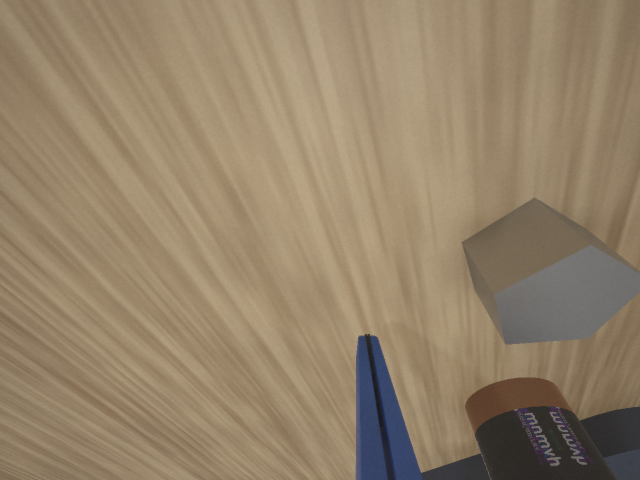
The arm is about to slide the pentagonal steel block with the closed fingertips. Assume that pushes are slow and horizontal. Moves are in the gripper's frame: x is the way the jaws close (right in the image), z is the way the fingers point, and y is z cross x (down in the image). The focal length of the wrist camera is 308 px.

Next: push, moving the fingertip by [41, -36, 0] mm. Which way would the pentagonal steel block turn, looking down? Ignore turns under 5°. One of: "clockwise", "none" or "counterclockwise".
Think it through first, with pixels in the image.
The push goes from [366, 342] to [512, 269].
In the image, it goes mostly right.
The center of mass is at [538, 275]. Projected to the push's height, it's at [551, 289].
The push's line passes above the center of mass.
Pushing right, above the center of mass, turns it clockwise.
Answer: clockwise
